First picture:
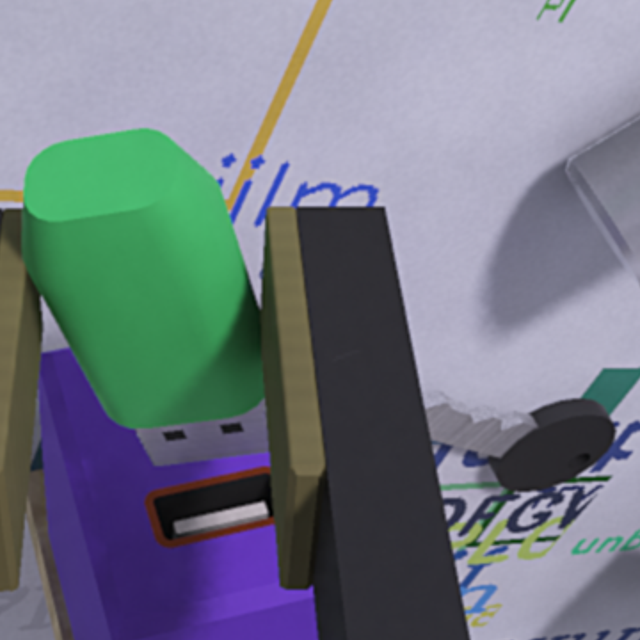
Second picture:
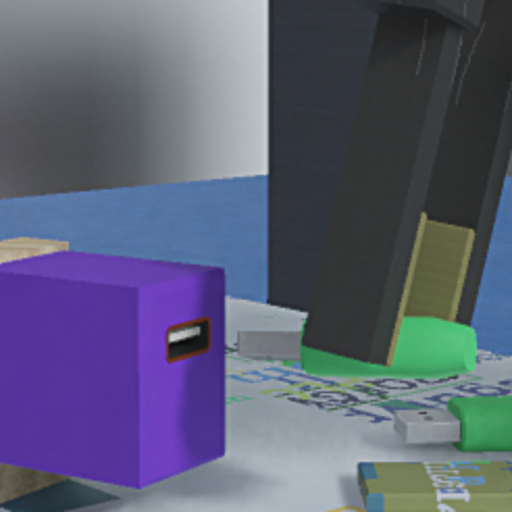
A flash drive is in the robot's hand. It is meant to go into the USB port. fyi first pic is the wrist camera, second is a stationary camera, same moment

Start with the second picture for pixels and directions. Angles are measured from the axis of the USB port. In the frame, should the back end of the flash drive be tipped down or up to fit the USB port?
down
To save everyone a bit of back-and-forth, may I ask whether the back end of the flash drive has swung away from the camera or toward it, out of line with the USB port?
Away
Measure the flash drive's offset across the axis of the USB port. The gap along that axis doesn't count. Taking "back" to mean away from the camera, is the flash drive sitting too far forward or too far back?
too far back
